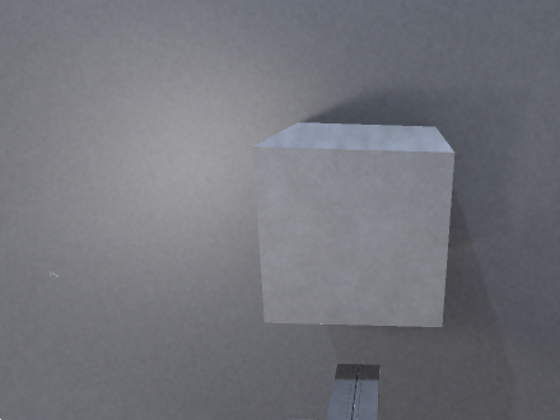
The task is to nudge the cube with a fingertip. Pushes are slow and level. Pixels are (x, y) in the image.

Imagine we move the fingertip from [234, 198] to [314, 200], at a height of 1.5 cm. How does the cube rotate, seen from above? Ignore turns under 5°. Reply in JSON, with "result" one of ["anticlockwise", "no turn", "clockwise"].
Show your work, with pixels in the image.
In the image, it goes mostly right.
The center of mass is at [361, 211]. Projected to the push's height, it's at [363, 201].
The push's line passes through the center of mass.
Pushing right, through the center of mass, slides it with almost no turn.
Answer: {"result": "no turn"}
